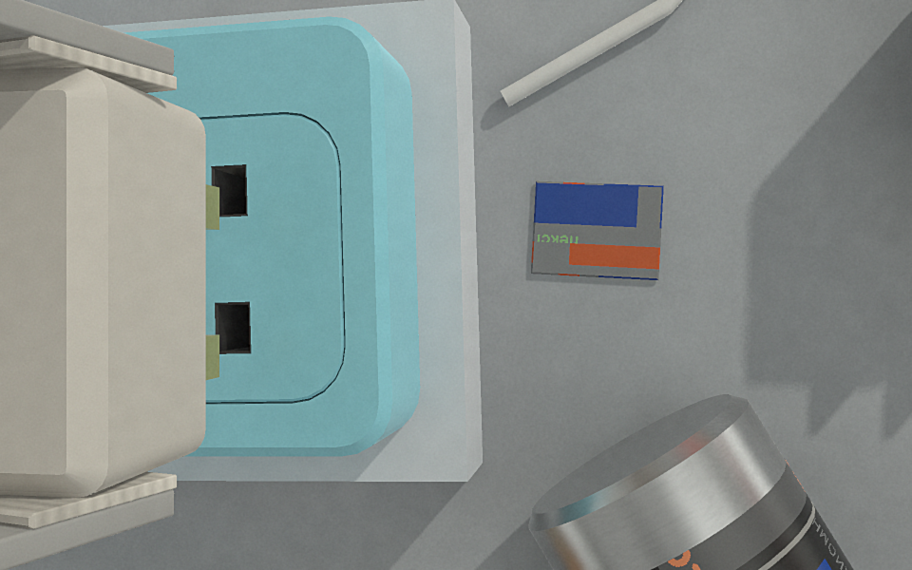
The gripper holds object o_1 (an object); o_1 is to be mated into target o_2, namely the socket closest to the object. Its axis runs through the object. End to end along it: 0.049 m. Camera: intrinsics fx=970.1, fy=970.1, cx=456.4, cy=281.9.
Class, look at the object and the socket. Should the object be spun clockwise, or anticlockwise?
anticlockwise

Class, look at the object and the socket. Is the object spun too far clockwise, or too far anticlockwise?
clockwise

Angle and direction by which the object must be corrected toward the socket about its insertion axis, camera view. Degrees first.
2° counterclockwise

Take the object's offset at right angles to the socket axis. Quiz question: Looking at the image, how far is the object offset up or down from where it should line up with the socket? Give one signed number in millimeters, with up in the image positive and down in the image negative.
-3.7 mm

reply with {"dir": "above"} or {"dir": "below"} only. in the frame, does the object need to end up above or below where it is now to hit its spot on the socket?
{"dir": "above"}

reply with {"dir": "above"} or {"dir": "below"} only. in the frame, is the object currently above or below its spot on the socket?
{"dir": "below"}

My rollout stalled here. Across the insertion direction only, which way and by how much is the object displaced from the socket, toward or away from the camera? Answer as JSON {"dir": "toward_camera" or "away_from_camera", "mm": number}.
{"dir": "toward_camera", "mm": 0.7}

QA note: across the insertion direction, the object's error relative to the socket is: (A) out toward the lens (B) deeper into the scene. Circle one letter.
A
